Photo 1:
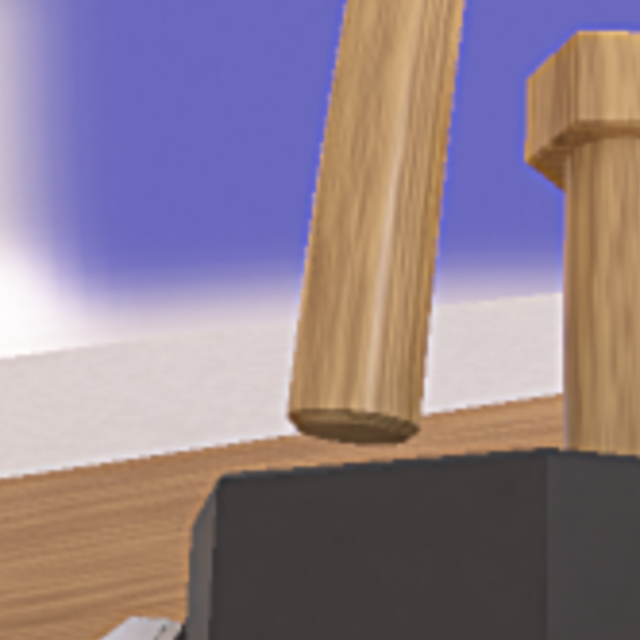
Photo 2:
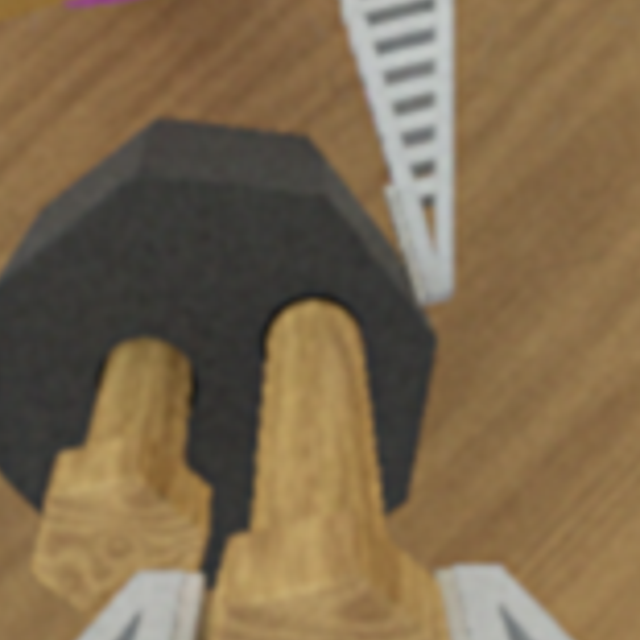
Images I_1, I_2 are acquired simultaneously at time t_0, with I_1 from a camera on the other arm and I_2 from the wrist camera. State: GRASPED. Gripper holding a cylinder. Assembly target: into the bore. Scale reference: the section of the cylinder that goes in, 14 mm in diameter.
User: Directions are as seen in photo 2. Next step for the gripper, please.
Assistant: Swing the cylinder's back end 3° to the right, pivoting on its tip. Move the cylinder 3.1 mm further from the camera. Then push it straight in.
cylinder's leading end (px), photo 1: [352, 434]
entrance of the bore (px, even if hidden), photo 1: [359, 517]
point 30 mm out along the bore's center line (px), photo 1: [374, 248]
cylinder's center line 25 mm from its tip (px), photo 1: [377, 208]
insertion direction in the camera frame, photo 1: [0.00, 0.96, -0.28]
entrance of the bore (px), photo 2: [313, 343]
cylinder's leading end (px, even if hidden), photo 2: [314, 343]
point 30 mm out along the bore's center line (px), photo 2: [327, 421]
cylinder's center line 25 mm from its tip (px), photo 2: [316, 405]
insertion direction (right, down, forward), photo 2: [-0.11, -0.30, 0.95]
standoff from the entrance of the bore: 8.1 mm
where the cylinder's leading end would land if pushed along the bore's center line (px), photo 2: [311, 325]
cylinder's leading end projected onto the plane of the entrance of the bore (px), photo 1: [348, 512]
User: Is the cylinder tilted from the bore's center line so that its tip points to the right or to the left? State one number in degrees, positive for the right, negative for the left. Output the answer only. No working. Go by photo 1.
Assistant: -3
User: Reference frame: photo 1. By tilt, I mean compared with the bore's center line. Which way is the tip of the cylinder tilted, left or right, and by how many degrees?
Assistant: Left, 3 degrees
